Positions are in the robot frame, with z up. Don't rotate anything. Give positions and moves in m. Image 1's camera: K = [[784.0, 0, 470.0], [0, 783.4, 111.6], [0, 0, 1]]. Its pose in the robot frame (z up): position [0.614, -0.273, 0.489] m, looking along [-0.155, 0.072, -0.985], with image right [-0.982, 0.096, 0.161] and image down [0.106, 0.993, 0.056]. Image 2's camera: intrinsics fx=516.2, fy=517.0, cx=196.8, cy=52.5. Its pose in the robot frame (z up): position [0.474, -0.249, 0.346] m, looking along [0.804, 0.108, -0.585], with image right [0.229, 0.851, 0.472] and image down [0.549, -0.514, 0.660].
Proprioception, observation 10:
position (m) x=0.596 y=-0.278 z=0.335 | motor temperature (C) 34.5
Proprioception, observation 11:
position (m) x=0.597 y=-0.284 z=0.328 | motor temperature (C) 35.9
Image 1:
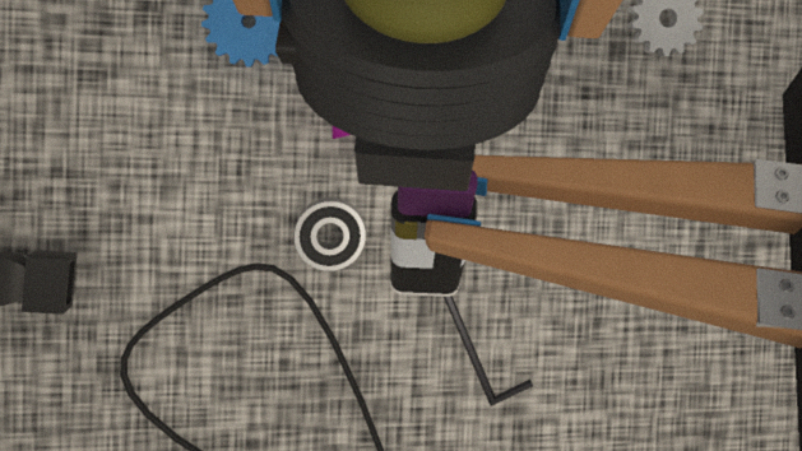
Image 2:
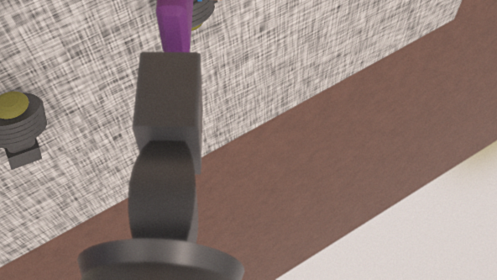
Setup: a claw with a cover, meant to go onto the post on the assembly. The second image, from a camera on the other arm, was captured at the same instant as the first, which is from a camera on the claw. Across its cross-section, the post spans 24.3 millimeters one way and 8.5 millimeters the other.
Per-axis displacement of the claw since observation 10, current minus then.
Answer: x=0.001 y=-0.006 z=-0.007

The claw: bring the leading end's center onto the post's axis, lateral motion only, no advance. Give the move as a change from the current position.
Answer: x=-0.007 y=0.001 z=0.001

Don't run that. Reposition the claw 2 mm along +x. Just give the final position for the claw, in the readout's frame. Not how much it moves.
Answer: x=0.599 y=-0.284 z=0.328
